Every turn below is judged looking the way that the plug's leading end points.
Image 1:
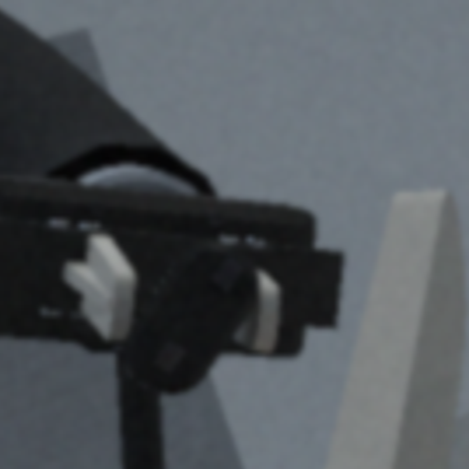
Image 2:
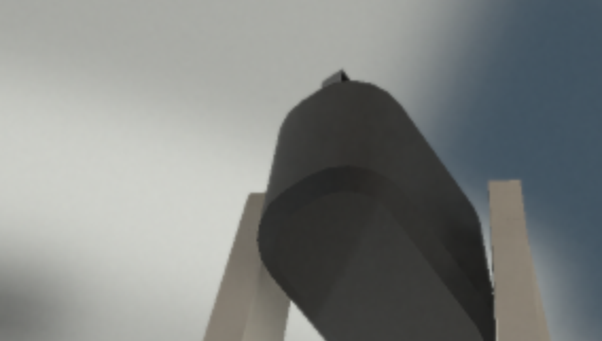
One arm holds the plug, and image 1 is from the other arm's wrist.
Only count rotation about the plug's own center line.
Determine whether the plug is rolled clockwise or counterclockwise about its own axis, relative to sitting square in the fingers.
Counterclockwise
